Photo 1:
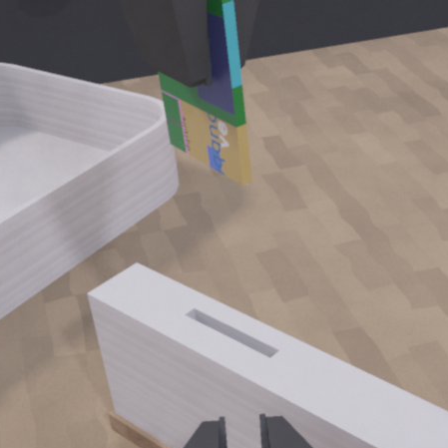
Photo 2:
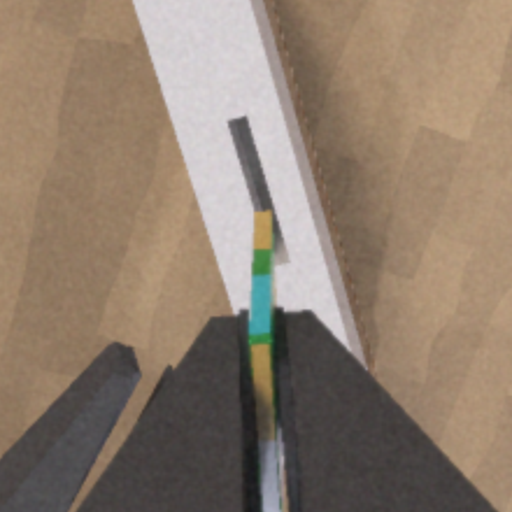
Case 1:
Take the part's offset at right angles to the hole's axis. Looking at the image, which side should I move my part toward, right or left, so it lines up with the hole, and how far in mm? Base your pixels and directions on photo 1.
Right, 1 mm
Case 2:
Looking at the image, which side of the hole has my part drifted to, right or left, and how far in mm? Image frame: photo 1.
Left, 1 mm
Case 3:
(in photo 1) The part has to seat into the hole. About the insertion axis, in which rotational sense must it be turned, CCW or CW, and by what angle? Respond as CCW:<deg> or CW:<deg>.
CCW:12.0
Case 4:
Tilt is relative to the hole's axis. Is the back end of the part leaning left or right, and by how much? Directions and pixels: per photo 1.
Left, 2.0°
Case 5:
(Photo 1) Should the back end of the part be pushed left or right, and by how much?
Right, 2.0°
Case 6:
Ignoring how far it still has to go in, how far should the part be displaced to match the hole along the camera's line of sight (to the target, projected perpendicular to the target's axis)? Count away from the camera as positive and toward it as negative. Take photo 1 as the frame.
-2 mm
